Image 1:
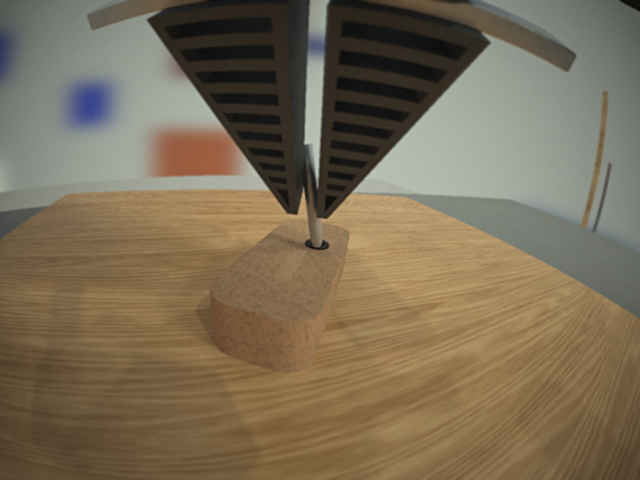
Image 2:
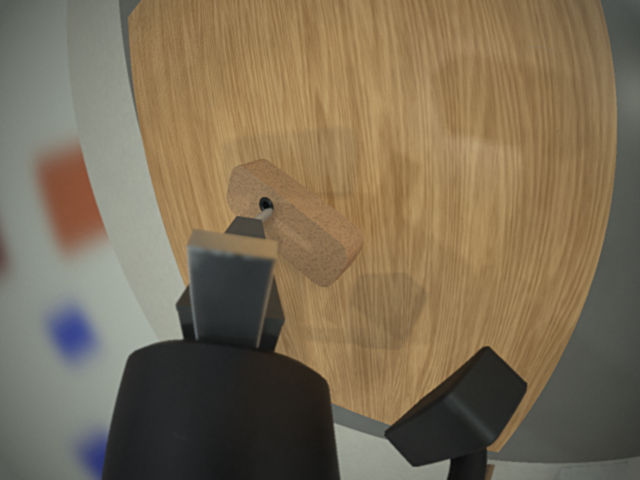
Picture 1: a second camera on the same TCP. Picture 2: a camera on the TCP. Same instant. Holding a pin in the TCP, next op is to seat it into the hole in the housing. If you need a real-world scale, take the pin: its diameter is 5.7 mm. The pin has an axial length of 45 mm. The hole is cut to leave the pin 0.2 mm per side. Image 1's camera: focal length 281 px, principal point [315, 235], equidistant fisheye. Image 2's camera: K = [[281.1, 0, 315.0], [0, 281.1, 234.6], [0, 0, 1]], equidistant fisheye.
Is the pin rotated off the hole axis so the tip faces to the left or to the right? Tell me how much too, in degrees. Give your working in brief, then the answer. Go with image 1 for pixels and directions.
Tip at [317, 246]
30 mm back along its center line: [309, 179]
If it were straight, that would be at [326, 179]
The difference has a component of 16.5 px to the left
At about 2.42 px/mm, that's 16.5 / 2.42 = 6.8 mm
Its tail end leans asin(6.8 / 30) = 13° that way, so its tip points to the right
So: Right, 13 degrees

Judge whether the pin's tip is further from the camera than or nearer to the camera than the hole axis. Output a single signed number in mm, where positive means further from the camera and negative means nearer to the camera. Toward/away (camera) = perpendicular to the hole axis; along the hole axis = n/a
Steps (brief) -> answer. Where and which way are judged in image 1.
Image 1: tip at [317, 246], hole at [317, 242]
Image 2: tip at [271, 210], hole at [265, 206]
Let g be the gap along the axis, d the offset away from image 1's camera, and s the offset to the right in image 1
s ≈ 0.2 mm
In image 1 it looks -1.5 mm out along the axis: 0.93 g + 0.37 d = -1.5
In image 2 it looks 3.6 mm across the axis (down is positive): -0.7 d - 0.71 s = 3.6
Solving: g = 0.5 mm, d = -5.3 mm
So: -5.3
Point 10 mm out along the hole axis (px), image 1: [320, 222]
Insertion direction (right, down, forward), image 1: [-0.12, 0.93, 0.34]
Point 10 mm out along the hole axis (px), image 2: [253, 211]
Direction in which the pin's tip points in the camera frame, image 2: [0.58, -0.56, 0.59]
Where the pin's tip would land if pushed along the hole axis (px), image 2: [271, 210]
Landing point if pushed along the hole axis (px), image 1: [317, 247]
